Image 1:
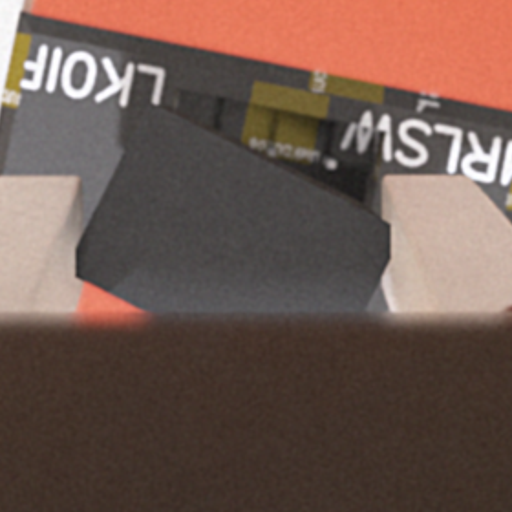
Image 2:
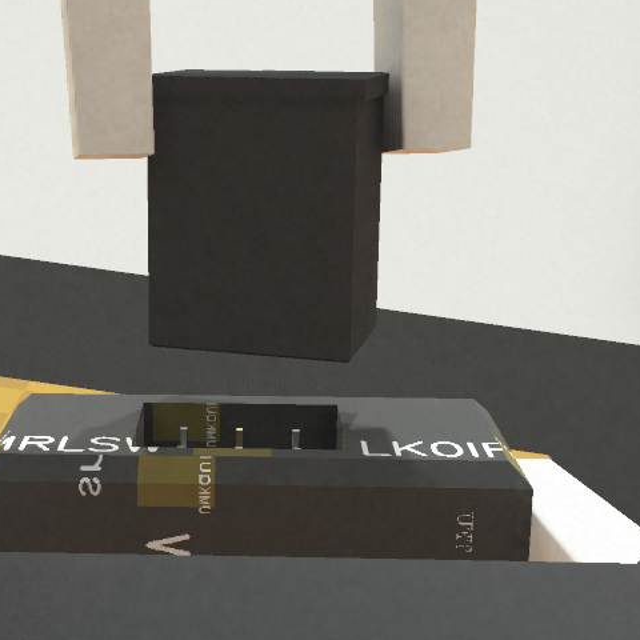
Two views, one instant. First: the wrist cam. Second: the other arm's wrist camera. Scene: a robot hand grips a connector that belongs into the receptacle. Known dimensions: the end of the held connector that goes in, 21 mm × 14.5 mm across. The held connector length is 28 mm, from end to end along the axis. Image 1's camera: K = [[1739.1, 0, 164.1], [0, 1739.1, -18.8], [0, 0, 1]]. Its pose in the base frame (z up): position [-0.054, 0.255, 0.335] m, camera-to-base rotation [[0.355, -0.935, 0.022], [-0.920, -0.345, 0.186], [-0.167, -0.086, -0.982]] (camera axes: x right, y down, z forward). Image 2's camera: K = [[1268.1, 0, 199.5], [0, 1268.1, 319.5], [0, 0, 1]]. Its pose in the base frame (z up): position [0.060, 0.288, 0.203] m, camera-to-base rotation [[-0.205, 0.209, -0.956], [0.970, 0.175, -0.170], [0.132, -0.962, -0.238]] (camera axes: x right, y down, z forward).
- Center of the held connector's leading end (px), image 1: (233, 224)
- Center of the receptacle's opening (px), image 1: (267, 182)
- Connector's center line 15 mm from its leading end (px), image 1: (233, 237)
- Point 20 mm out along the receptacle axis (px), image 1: (272, 195)
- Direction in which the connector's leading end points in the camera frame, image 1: [0.04, 0.06, 1.00]
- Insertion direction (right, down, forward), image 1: [0.04, 0.06, 1.00]
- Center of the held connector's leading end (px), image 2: (265, 338)
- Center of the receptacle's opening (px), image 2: (239, 424)
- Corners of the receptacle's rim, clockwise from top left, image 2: (143, 402), (337, 404), (346, 450), (130, 446)
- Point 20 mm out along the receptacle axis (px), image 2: (241, 236)
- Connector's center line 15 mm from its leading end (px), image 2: (267, 197)
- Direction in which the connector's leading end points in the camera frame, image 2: [0.00, 0.97, 0.23]
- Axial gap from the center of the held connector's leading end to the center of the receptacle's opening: 8 mm
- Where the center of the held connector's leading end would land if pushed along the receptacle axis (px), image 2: (264, 413)
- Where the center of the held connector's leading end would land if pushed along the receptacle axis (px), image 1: (233, 217)
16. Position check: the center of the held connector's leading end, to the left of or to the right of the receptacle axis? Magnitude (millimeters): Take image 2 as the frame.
3 mm right
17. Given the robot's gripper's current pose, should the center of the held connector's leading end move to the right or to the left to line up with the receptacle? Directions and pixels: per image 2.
Left
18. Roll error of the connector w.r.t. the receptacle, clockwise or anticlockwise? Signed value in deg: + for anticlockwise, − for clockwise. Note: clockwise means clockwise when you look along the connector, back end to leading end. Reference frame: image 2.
-15
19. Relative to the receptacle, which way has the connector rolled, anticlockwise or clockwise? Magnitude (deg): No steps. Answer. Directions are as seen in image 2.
15° clockwise
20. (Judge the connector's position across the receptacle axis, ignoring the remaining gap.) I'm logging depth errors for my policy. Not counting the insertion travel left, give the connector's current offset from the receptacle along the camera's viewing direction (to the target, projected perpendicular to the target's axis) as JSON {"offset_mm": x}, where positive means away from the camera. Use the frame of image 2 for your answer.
{"offset_mm": 4}
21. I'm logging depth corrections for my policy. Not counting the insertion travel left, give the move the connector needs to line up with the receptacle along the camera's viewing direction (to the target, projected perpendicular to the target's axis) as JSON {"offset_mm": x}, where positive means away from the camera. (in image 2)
{"offset_mm": -4}
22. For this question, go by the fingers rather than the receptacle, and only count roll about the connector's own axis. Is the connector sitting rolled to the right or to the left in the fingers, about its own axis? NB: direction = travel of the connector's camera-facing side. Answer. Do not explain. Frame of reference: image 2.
Left
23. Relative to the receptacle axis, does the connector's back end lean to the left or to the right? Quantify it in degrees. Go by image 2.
0°
